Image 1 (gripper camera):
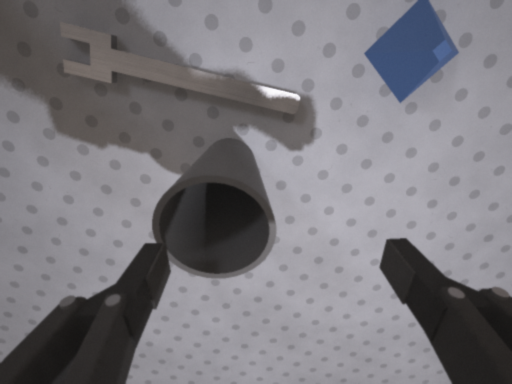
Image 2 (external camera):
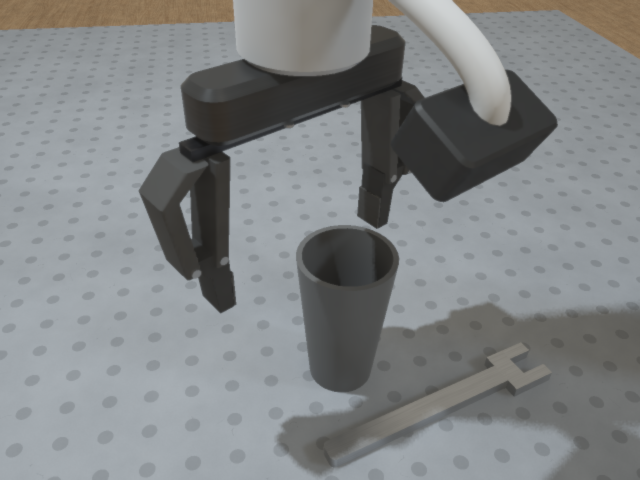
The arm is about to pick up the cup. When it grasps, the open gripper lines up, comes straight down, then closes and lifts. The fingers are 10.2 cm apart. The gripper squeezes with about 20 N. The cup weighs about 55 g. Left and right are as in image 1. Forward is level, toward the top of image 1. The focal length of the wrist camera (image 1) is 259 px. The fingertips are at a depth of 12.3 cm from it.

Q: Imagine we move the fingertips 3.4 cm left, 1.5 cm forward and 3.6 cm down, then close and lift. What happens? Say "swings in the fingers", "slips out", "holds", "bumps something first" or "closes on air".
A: holds
